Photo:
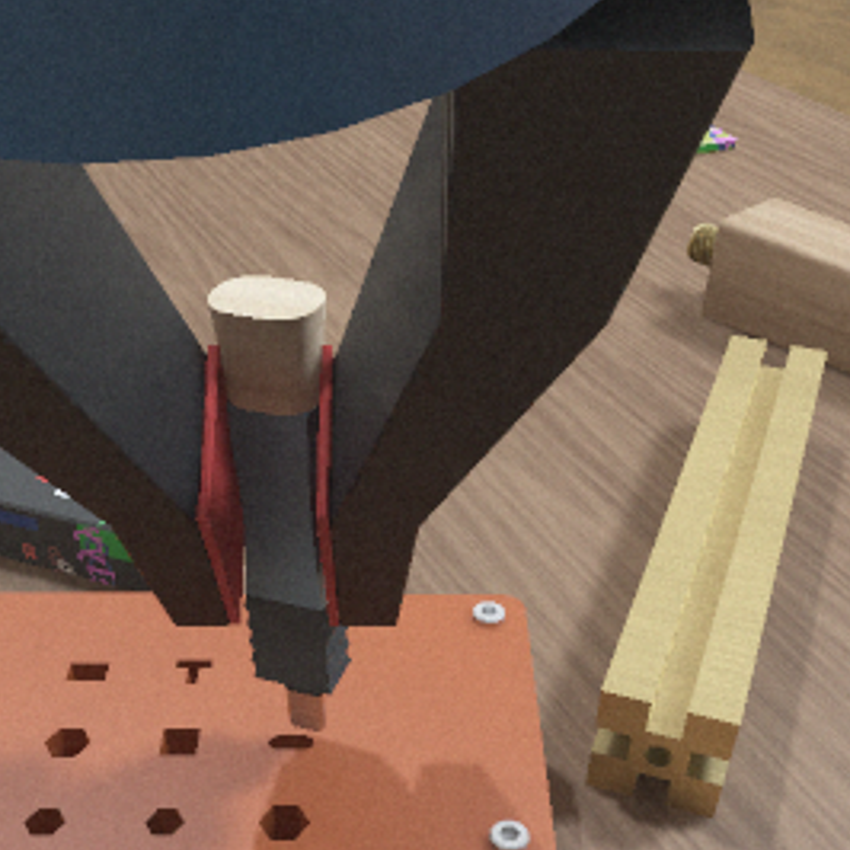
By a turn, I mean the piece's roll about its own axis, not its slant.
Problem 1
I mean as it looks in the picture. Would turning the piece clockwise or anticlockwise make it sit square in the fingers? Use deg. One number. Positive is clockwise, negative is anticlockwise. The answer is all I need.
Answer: -19.7
